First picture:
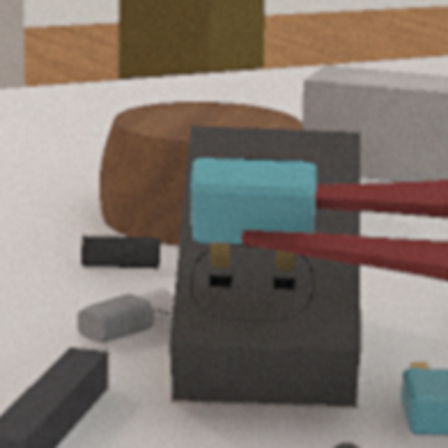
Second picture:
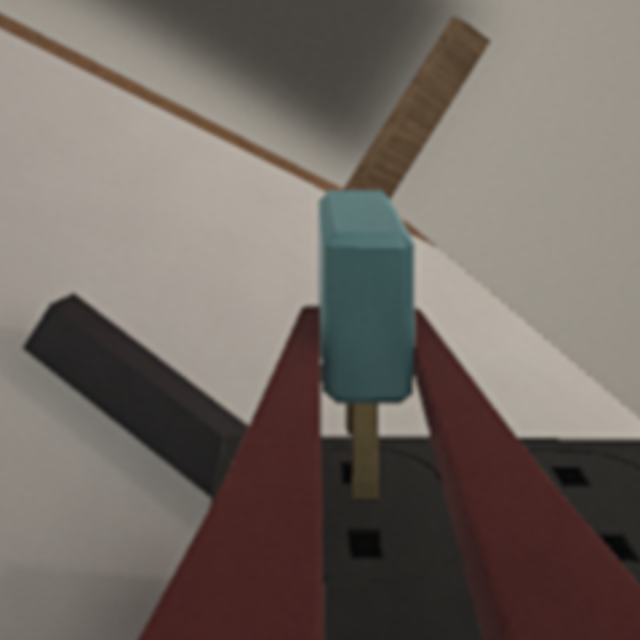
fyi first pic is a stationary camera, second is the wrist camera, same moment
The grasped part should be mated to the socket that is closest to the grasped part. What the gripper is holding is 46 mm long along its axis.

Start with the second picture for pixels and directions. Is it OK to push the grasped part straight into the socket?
Yes. It's lined up and straight, so push it straight in.

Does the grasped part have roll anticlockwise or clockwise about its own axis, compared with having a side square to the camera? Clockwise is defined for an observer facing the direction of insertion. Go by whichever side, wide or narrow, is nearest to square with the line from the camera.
Anticlockwise

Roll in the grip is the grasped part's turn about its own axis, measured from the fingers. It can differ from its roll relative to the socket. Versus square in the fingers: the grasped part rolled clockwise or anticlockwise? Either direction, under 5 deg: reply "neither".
neither

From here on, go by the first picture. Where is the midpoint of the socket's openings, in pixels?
(252,282)

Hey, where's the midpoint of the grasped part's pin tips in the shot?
(252,265)

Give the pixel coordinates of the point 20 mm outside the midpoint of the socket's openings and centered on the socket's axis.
(253,243)

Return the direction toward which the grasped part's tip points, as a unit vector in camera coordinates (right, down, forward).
[-0.05, 0.67, 0.74]

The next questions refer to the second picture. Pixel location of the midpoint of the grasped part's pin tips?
(359,457)

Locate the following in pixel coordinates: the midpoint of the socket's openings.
(360,505)

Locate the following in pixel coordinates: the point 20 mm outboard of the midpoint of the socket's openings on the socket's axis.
(360,396)

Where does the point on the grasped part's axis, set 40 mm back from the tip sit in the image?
(361,239)

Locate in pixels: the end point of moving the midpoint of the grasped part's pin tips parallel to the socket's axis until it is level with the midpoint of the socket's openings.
(359,505)

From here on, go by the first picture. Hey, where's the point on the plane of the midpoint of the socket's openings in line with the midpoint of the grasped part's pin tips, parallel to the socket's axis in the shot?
(252,282)
